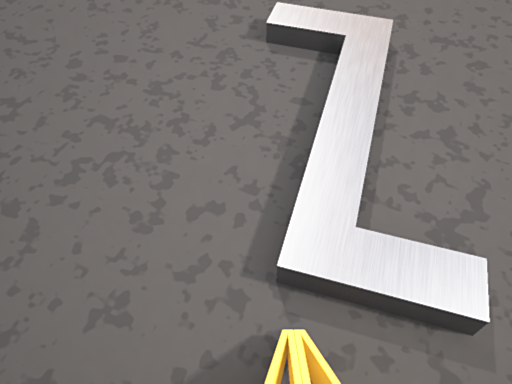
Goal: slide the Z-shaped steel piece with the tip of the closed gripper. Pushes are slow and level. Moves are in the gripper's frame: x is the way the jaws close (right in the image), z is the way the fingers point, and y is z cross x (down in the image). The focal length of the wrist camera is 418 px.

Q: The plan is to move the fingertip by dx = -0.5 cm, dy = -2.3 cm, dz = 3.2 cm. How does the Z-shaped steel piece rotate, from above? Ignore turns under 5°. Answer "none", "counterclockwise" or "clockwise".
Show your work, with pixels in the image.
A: The push goes from (293, 340) to (272, 220).
In the image, it goes mostly up.
The center of mass is at (347, 122).
The push's line passes left of the center of mass.
Pushing up, left of the center of mass, turns it clockwise.
Answer: clockwise
